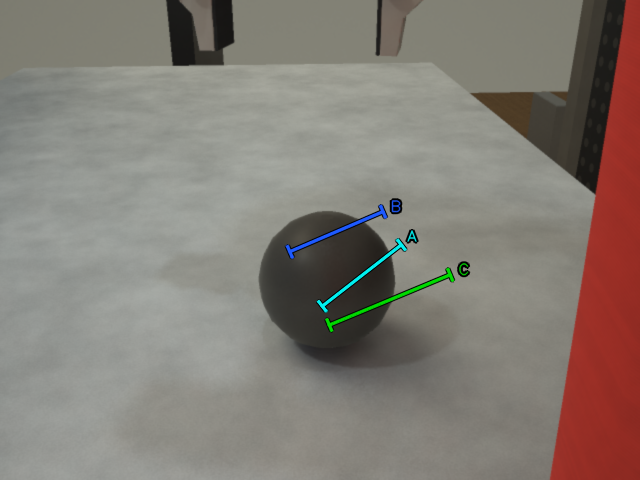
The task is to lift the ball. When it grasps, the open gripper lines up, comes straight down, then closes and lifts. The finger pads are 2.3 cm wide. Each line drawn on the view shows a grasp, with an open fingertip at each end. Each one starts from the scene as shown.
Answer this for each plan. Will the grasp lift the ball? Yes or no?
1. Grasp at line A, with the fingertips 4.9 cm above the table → No
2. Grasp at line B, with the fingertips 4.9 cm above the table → No
